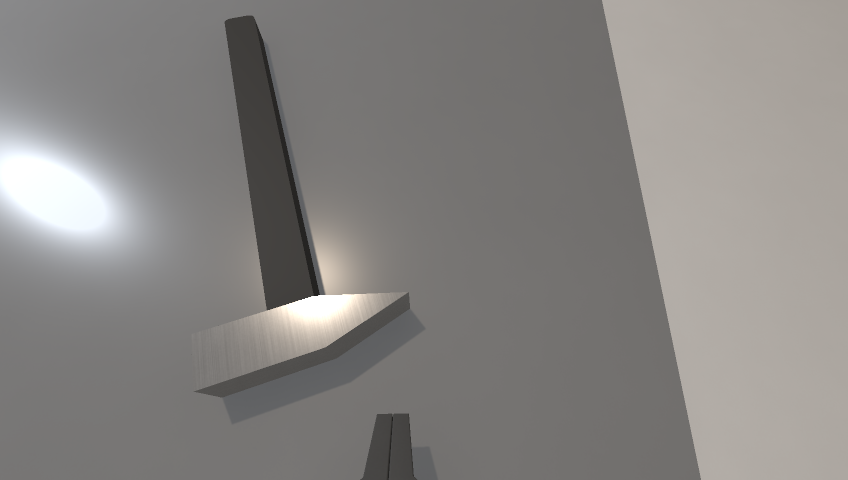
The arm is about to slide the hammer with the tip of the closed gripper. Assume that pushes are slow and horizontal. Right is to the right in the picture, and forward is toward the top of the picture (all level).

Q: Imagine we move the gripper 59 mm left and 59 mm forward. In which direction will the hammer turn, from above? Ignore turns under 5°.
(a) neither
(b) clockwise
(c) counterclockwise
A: a

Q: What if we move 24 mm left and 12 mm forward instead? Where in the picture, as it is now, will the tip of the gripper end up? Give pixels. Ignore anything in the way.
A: [334, 395]

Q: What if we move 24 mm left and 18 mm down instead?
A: [340, 431]
